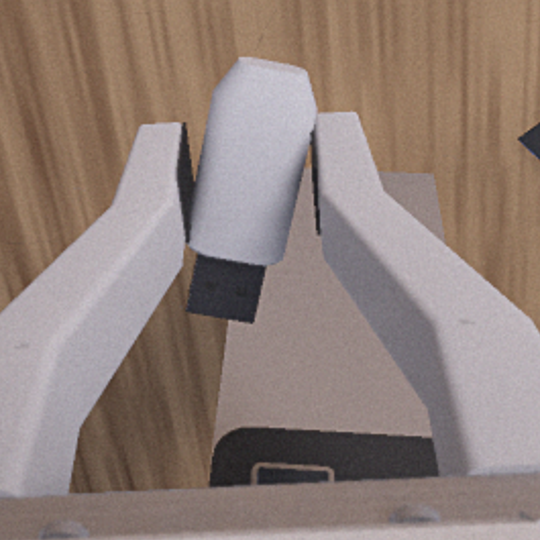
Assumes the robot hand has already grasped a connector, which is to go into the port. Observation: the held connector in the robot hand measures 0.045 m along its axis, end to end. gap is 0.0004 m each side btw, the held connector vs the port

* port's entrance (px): (292, 482)
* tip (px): (219, 312)
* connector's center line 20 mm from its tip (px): (242, 206)
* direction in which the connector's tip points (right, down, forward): [-0.20, 0.95, 0.23]
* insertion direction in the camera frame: [-0.01, 0.87, 0.49]
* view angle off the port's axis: 37°
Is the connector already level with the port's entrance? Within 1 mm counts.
no
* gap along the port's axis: 26.6 mm
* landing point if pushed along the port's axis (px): (221, 417)
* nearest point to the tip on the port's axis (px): (297, 373)
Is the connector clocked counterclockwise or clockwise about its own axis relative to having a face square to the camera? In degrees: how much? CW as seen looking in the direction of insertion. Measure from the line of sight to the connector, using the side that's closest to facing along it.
5° counterclockwise
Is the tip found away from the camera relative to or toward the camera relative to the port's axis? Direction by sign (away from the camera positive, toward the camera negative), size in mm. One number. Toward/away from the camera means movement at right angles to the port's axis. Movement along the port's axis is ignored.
+13.6
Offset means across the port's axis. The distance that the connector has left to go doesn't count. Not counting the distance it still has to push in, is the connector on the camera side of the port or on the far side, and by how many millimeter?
On the far side, 13.6 mm.
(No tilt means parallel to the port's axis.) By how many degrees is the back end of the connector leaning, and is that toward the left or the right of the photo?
11°, toward the right.
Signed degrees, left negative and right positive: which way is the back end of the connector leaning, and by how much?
+11°
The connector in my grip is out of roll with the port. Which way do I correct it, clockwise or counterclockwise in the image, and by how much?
Clockwise, by 3°.
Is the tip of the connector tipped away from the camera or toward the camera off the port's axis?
toward
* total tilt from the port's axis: 19°
